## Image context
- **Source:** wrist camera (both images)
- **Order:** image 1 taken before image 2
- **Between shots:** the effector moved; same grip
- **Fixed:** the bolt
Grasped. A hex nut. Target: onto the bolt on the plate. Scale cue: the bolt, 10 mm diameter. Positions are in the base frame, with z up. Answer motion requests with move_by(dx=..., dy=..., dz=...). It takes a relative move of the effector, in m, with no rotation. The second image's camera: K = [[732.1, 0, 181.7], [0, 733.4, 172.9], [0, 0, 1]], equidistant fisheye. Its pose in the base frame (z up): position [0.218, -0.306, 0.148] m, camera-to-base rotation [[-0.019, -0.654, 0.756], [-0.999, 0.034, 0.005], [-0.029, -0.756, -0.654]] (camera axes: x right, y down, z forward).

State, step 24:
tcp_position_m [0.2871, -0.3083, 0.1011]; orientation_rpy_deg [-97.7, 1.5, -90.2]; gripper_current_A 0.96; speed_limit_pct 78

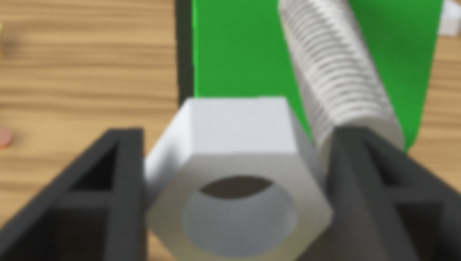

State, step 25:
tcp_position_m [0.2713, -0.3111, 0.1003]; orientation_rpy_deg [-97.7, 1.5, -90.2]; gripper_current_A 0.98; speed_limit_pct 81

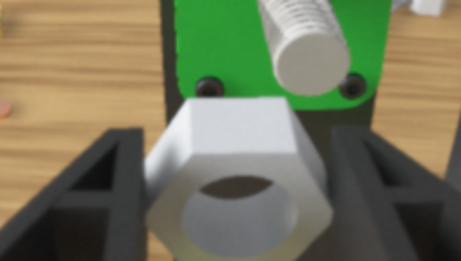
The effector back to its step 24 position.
move_by(dx=0.0158, dy=0.0028, dz=0.0008)

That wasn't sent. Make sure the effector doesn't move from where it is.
move_by(dx=0.0000, dy=0.0000, dz=0.0000)
